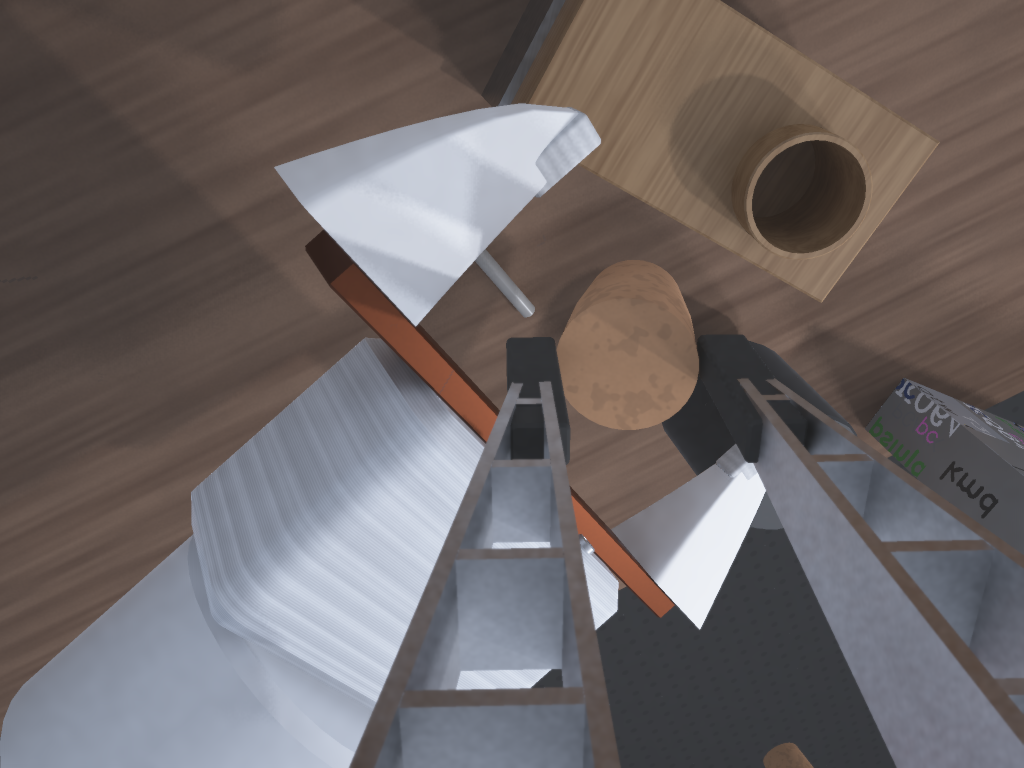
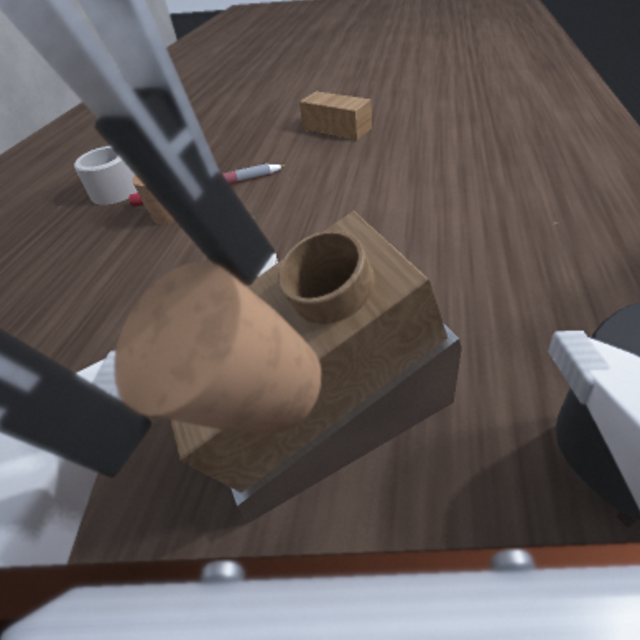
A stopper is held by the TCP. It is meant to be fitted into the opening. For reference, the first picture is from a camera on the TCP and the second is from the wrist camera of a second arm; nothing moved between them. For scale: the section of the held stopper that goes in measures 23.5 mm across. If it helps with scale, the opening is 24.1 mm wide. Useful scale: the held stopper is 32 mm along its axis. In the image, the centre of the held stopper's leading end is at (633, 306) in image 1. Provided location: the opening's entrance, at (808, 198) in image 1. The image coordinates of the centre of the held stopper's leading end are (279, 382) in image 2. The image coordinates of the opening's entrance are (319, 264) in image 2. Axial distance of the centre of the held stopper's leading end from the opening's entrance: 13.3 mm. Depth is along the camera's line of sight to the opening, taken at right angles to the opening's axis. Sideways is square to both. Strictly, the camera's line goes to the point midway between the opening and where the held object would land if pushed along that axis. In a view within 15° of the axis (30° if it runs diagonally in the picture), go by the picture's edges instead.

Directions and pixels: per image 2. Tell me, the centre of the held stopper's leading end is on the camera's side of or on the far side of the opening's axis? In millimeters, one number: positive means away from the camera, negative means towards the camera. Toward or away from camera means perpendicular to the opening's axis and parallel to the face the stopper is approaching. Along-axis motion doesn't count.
-34.5

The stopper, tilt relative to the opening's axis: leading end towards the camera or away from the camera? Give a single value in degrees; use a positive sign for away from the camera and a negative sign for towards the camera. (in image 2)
5

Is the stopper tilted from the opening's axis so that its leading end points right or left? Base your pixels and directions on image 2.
Right

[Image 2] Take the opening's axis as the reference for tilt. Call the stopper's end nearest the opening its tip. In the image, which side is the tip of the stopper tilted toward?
Right
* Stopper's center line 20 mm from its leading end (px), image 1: (629, 341)
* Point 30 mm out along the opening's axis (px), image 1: (863, 236)
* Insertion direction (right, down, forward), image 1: [-0.02, -0.42, 0.91]
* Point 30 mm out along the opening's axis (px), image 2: (276, 190)
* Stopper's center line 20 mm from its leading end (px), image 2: (220, 354)
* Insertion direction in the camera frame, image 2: [0.35, 0.64, 0.69]
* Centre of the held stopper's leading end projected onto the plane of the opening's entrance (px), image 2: (303, 407)
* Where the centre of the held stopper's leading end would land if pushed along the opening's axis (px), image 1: (624, 285)
